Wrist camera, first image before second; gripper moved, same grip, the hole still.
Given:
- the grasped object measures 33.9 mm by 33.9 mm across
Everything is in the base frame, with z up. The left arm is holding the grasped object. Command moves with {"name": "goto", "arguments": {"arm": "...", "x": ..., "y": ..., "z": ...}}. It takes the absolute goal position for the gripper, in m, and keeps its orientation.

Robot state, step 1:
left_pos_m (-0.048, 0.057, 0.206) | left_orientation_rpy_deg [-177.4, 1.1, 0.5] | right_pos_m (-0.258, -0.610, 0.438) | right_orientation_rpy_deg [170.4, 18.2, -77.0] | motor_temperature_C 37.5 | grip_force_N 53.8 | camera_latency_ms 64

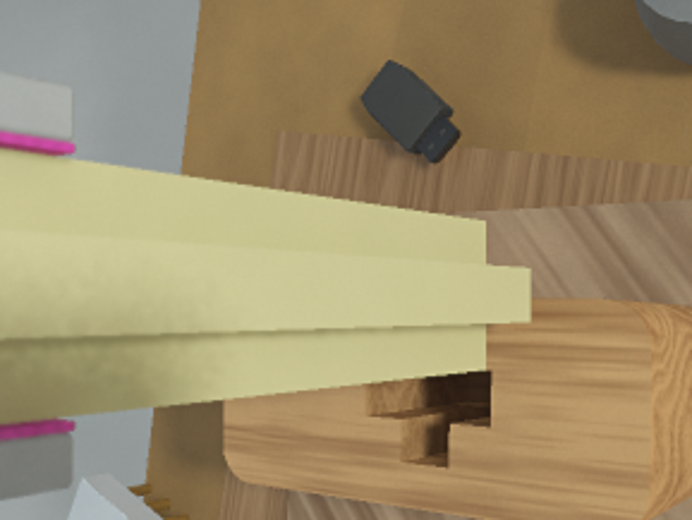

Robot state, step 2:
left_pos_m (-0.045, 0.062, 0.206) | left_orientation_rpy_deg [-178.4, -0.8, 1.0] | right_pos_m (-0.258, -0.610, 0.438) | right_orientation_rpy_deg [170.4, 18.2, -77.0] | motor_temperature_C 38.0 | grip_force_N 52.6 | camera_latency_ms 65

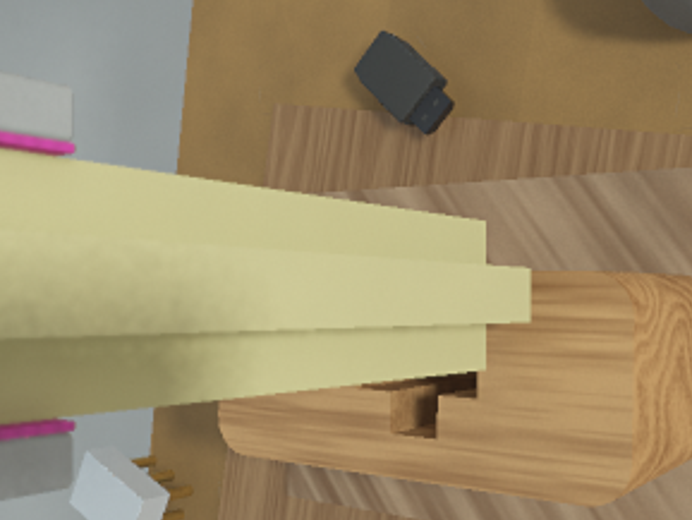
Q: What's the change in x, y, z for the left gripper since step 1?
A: (0.003, 0.005, 0.000)
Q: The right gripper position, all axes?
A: (-0.258, -0.610, 0.438)
